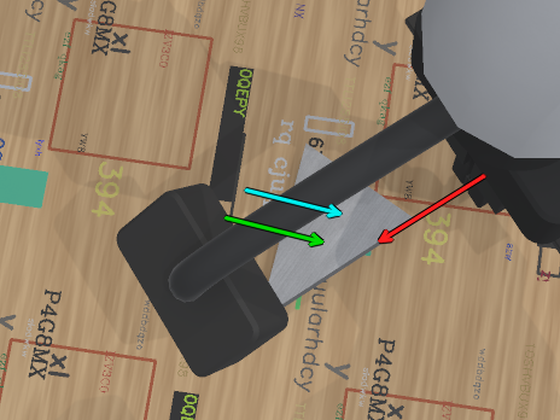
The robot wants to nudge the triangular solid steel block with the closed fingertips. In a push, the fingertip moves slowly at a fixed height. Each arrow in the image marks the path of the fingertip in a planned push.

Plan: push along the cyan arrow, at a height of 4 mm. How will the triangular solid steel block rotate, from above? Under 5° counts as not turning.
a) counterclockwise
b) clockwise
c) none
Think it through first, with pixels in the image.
The push goes from (246, 190) to (339, 213).
In the image, it goes mostly right.
The center of mass is at (326, 228).
The push's line passes above the center of mass.
Pushing right, above the center of mass, turns it clockwise.
Answer: b
